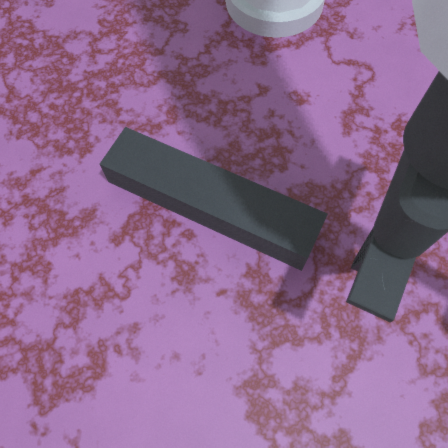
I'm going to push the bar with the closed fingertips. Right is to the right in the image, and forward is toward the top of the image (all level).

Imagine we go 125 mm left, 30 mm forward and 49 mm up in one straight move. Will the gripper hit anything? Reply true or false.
true
